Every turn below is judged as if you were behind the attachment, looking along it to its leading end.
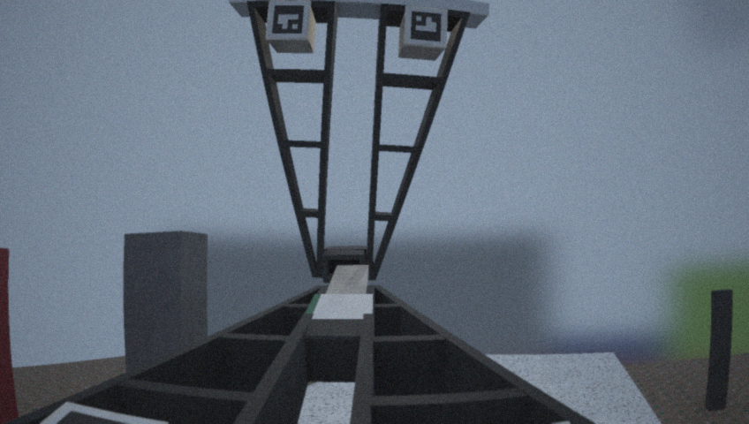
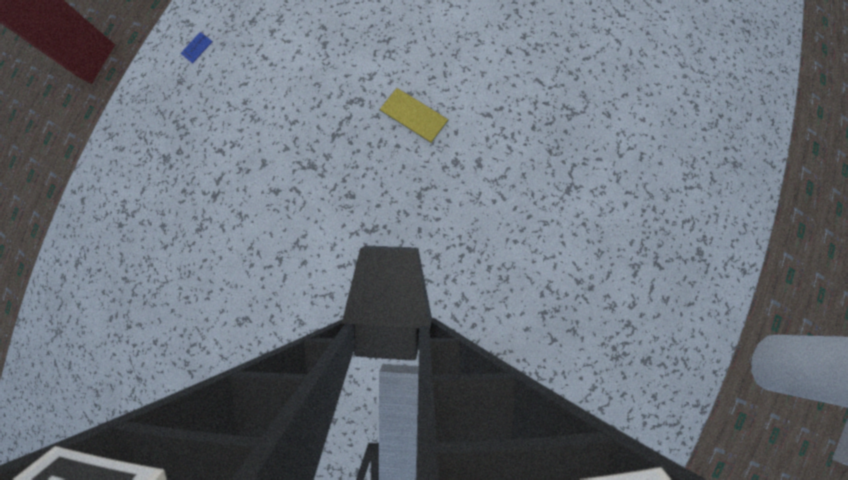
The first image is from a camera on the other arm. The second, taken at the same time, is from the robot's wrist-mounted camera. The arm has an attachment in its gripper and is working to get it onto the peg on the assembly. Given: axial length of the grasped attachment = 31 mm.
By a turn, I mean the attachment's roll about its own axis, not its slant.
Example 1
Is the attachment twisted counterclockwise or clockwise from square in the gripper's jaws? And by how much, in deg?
clockwise, 4°
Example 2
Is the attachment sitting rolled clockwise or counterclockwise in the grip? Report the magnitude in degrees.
clockwise, 4°
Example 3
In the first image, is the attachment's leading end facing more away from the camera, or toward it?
toward
